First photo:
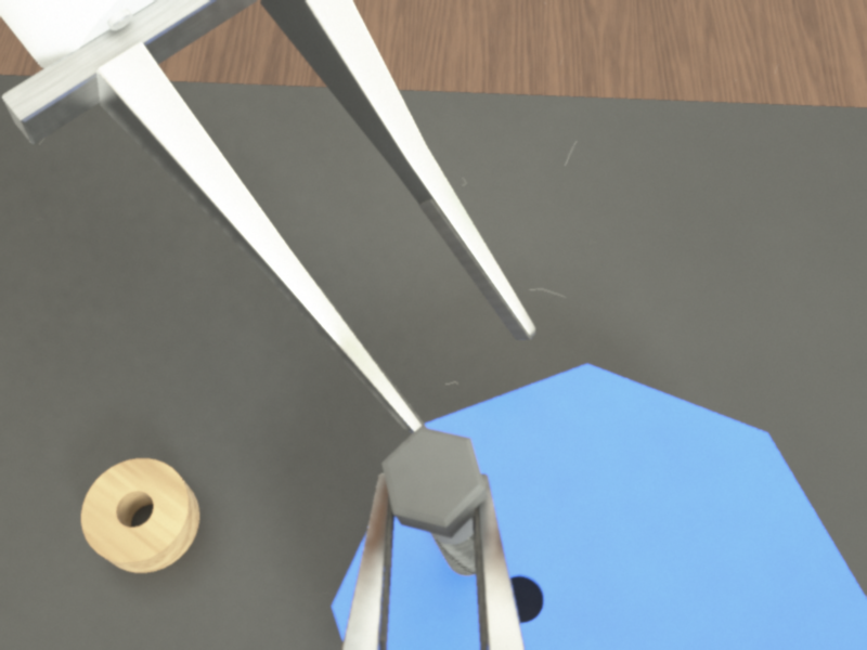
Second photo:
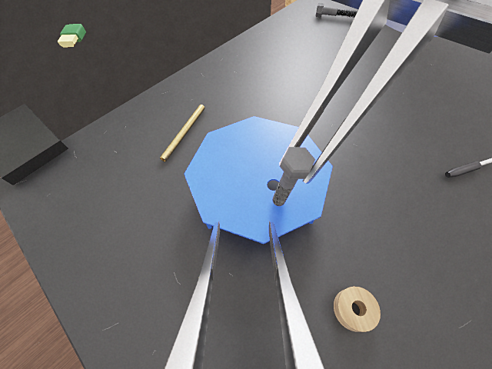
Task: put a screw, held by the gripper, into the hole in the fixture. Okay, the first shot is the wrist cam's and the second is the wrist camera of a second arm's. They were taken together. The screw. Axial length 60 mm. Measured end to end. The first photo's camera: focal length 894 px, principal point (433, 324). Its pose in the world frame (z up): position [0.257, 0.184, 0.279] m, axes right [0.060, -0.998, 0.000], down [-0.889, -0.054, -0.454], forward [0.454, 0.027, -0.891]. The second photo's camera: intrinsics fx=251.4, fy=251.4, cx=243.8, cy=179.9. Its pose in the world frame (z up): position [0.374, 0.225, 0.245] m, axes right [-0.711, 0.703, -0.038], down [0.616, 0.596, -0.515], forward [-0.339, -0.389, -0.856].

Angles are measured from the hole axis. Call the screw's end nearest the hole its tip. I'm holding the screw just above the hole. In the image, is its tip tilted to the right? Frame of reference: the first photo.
Yes
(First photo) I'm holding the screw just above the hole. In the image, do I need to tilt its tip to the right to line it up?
No
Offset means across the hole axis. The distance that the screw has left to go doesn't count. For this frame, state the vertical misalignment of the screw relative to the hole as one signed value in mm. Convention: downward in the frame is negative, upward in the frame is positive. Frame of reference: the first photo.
+9.1 mm
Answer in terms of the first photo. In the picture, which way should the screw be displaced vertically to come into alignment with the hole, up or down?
Down
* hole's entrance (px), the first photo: (520, 598)
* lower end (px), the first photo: (467, 554)
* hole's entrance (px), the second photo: (273, 184)
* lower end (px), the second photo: (278, 200)
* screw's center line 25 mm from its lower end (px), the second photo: (285, 186)
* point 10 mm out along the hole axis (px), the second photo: (274, 178)
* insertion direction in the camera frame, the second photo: [0.04, 0.51, 0.86]
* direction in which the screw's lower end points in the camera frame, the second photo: [-0.06, 0.44, 0.90]
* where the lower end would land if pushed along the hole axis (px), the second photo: (278, 201)
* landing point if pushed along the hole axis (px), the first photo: (466, 557)
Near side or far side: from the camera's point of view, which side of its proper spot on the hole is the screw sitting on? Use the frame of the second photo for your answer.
Near side
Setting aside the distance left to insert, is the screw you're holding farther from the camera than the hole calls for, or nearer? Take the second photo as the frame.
Nearer
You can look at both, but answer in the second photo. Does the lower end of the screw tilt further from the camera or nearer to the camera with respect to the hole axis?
further
